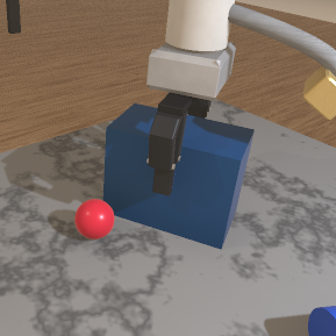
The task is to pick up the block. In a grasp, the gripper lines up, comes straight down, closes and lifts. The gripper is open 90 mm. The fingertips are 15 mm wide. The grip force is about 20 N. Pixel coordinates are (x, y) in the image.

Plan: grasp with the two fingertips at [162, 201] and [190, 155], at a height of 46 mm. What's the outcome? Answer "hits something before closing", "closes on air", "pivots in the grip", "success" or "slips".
success
